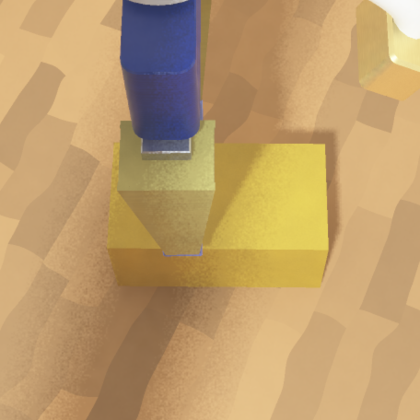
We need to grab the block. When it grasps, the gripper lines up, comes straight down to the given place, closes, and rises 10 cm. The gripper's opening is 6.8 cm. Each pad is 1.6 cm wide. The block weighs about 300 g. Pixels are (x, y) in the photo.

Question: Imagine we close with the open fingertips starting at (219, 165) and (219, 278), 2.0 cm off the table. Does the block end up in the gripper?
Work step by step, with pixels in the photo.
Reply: Way in: clear.
The fingers overlap it by 3.0 cm from their tips.
Width at the pads: 6.0 cm
Once gripped, the pads press on it head-on.
Weight: about 300 g
Center of mass: (219, 216), 0.1 cm horizontally from the middle of where it's gripped
The pads can hold that.
Answer: Yes
